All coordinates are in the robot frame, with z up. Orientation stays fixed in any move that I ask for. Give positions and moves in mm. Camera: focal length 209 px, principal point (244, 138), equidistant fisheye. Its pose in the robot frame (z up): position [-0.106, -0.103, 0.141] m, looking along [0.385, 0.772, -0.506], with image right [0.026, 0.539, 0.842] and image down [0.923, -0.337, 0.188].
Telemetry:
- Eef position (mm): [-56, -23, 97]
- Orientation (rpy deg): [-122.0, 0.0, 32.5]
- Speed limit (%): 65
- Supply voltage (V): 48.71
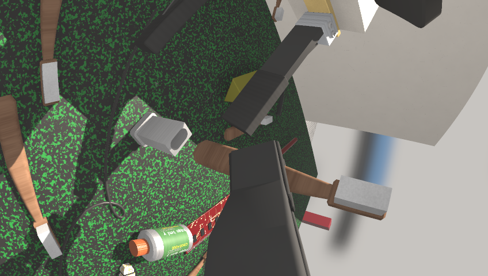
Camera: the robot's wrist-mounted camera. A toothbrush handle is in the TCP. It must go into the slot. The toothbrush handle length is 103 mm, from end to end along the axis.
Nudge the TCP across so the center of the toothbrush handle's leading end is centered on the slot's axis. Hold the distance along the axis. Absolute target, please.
[-60, -23, 97]
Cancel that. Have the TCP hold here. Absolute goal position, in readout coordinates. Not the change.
[-56, -23, 97]
